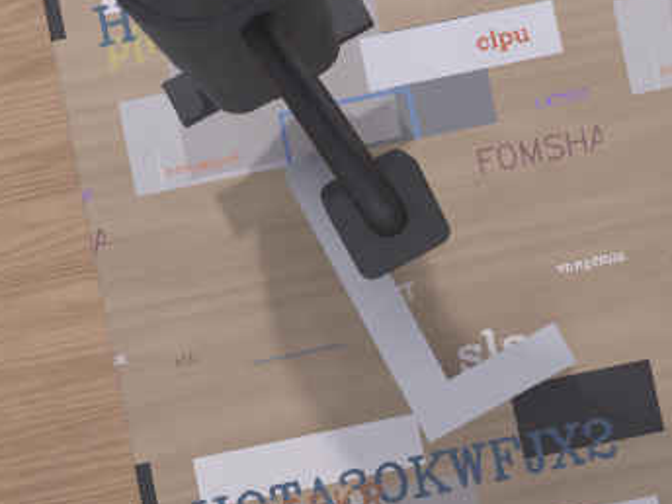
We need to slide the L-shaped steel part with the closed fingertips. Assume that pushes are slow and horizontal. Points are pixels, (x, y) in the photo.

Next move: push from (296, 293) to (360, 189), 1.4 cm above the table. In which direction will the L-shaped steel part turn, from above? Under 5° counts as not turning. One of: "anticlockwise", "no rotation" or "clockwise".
clockwise
